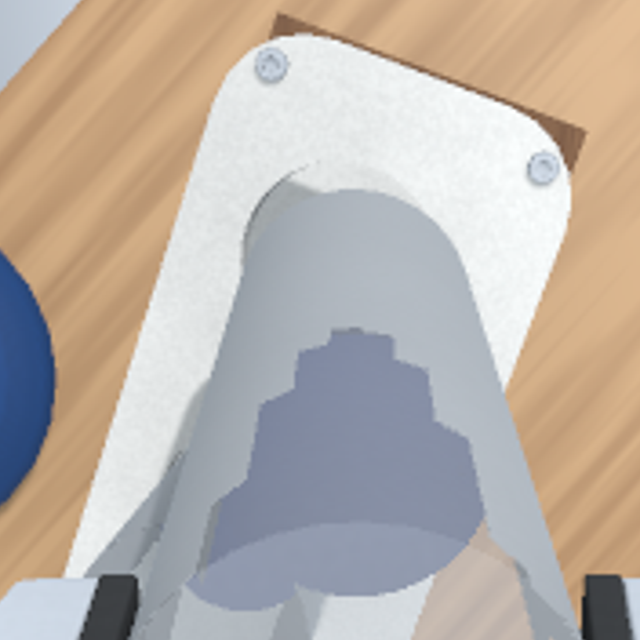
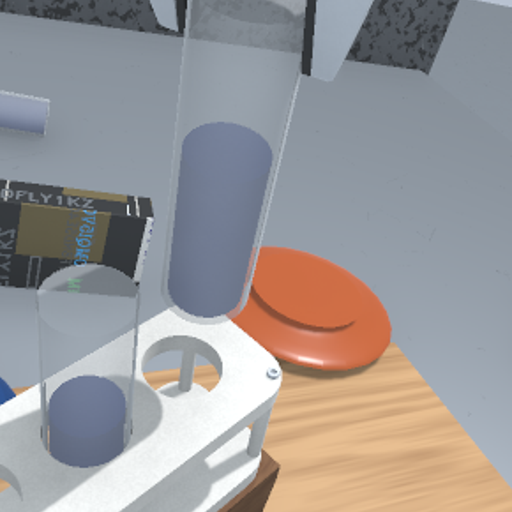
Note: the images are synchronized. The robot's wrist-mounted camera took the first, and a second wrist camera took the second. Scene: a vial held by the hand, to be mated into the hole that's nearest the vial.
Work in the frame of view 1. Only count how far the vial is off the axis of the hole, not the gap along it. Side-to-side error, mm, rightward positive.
4 mm
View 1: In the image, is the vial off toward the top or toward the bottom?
Bottom
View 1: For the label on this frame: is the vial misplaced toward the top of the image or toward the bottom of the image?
Bottom
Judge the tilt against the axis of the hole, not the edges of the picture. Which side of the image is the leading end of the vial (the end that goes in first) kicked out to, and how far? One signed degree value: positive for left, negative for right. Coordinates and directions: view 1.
3°
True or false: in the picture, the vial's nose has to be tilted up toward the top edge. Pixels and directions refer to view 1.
False
